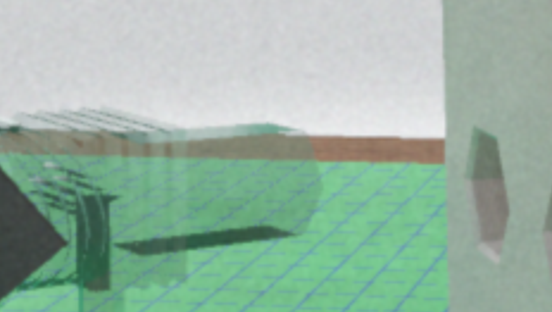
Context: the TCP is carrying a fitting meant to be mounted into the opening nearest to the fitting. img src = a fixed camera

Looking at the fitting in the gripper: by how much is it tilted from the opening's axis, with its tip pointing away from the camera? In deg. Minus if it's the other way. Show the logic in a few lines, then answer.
If it were straight, the fitting would be seen about 79° from end-on
It's seen about 55° from end-on
Its tail end leans 79 - 55 = 24° towards the camera, so its tip points away from the camera
Final answer: 24
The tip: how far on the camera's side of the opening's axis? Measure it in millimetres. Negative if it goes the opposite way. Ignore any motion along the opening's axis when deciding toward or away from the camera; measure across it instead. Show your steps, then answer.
Tip at [290, 178], opening at [485, 194]
Gap along the axis ≈ 30.5 mm
Pushed straight in, it lands at [487, 161]
Its miss has a component of 4.5 px towards the camera
Scale that way ≈ 1.98 px/mm
Offset = 4.5 / 1.98 = 2.3 mm
Final answer: 2.3
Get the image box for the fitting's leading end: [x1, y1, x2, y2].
[259, 125, 322, 230]
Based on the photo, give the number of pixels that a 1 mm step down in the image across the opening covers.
6.5
